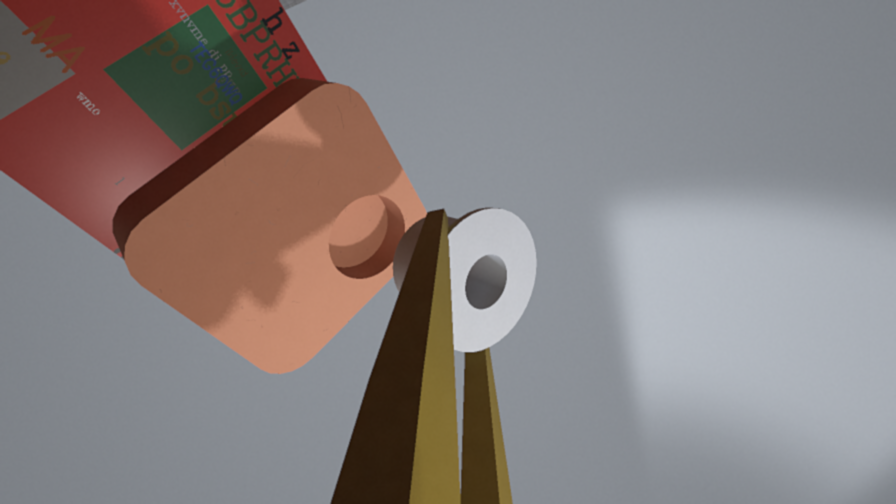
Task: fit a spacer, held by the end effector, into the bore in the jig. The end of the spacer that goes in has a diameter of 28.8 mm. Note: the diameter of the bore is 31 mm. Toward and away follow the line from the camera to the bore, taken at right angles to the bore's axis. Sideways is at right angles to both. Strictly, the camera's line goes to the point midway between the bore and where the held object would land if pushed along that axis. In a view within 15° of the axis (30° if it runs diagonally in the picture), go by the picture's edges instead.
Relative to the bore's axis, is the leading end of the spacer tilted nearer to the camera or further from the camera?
Further
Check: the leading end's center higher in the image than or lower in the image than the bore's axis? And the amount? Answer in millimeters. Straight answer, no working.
4 mm higher
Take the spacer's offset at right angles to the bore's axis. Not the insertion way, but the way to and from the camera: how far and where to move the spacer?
2 mm closer to the camera
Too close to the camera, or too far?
Too far.
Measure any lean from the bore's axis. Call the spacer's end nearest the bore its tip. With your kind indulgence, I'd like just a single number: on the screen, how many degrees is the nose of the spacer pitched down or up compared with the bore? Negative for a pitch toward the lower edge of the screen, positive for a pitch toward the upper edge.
-4.9°
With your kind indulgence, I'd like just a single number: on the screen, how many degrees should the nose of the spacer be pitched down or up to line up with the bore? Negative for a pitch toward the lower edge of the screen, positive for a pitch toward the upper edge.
+4.9°
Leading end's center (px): (433, 261)
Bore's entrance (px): (369, 238)
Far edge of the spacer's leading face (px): (463, 278)
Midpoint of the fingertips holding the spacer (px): (458, 256)
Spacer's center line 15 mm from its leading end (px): (465, 273)
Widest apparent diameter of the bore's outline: 88 px
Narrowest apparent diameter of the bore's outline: 71 px
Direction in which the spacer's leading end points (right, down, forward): [-0.61, -0.21, 0.76]
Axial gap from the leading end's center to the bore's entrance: 31 mm
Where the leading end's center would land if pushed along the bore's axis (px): (378, 230)
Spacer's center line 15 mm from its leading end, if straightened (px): (467, 280)
